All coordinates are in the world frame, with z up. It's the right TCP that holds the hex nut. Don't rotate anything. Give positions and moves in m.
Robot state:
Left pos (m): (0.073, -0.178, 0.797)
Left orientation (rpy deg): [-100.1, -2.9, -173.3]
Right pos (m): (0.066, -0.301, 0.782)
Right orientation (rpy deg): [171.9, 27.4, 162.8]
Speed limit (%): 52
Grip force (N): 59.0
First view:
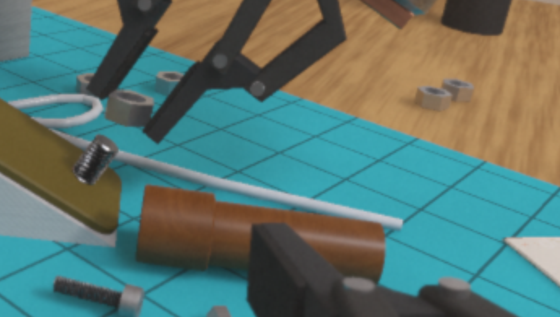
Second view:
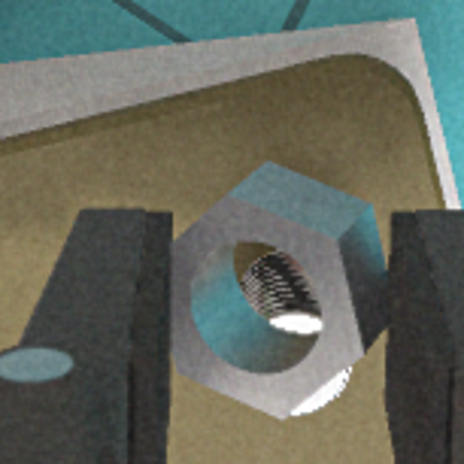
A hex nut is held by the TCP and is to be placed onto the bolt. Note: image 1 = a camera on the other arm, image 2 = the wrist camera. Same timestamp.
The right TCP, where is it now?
(0.066, -0.301, 0.782)
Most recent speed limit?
52%
